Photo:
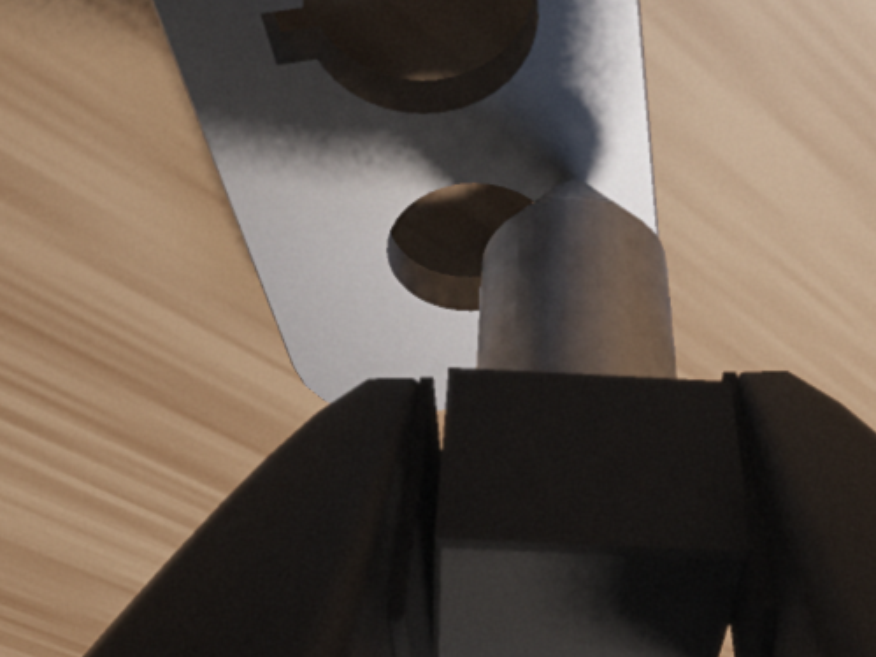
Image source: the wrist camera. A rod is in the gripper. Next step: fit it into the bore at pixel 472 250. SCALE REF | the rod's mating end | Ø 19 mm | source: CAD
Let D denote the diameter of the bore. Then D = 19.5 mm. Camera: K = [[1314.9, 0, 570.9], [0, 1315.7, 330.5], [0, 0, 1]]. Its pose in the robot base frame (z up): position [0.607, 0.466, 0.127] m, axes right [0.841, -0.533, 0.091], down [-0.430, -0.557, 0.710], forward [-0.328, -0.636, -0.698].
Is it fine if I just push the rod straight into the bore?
Not yet. Tilt the rod's rear end 5° to the right, pivoting on its leading end. Move the rod 11.7 mm to the left and 7.8 mm away from the viewer. Then guide it straight in.
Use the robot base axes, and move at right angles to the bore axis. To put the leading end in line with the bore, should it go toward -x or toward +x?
-x
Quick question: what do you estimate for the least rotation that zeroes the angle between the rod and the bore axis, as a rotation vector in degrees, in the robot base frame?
[2, 4, 0]
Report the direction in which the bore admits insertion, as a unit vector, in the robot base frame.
[0.00, 0.00, -1.00]
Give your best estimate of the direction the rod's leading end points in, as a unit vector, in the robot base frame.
[0.07, -0.04, -1.00]
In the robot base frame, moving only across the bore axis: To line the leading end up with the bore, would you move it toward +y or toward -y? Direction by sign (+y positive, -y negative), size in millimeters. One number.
-1.0
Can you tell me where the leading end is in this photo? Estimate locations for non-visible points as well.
(573, 198)
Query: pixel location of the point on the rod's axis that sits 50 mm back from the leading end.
(580, 591)
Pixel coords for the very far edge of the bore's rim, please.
(481, 310)
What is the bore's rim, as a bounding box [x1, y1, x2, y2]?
[386, 183, 558, 311]
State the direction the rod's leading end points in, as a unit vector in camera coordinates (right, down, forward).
[-0.01, -0.71, 0.70]
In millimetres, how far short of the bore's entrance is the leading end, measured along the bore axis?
2.0 mm
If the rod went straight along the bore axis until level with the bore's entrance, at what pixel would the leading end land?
(571, 187)
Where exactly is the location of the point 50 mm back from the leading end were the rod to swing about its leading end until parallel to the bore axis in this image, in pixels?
(629, 588)
